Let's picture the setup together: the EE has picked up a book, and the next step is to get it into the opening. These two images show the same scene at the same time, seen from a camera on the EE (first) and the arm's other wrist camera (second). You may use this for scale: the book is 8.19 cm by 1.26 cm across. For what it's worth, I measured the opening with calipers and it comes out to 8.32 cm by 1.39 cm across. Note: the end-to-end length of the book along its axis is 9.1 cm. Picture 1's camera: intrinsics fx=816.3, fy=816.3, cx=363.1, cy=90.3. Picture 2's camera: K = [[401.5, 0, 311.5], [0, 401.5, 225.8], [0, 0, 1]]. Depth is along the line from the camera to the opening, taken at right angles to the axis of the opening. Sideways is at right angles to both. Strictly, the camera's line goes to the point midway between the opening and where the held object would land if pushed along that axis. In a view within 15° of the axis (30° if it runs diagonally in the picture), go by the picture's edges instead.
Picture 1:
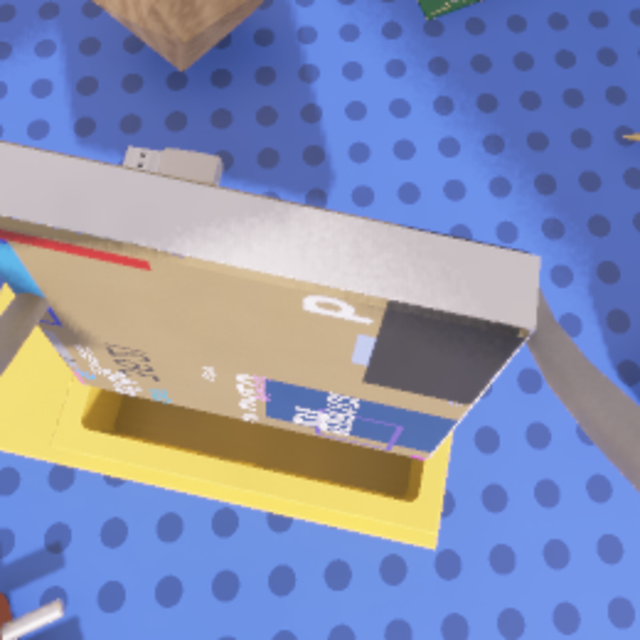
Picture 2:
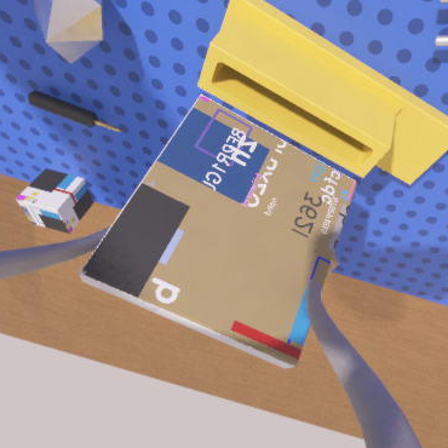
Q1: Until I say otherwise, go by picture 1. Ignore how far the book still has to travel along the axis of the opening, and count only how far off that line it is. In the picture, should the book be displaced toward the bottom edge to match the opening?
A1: Yes
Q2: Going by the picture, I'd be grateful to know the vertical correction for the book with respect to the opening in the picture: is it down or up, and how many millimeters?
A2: Down, 8.2 mm
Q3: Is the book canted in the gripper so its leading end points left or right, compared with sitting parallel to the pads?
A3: Left
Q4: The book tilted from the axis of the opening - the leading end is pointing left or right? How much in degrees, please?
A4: Left, 3°
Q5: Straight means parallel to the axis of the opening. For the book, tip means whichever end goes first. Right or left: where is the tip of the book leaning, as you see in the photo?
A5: left
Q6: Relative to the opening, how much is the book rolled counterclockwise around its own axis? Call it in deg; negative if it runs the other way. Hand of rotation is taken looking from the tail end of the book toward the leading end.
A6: 0
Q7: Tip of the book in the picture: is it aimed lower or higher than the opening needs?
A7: lower
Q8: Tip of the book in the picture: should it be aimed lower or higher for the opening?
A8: higher
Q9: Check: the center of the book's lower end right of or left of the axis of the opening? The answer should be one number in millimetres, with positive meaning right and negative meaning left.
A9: 2.0
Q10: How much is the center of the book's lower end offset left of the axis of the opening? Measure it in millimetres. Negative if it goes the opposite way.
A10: -2.0
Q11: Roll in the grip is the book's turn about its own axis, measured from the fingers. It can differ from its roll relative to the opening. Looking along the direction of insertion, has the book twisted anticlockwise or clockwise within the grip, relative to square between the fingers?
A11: clockwise
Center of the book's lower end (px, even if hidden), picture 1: (259, 394)
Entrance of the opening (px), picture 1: (253, 434)
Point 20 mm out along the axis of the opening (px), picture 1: (245, 432)
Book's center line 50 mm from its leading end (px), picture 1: (254, 324)
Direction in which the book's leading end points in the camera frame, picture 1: [-0.09, 0.56, 0.82]
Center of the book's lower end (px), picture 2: (279, 146)
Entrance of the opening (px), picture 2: (294, 117)
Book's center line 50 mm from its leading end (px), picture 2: (237, 233)
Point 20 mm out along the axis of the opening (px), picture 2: (283, 143)
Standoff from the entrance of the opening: 13.5 mm
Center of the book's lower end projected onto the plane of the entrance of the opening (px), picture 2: (286, 129)
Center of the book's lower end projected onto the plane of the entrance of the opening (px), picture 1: (263, 398)
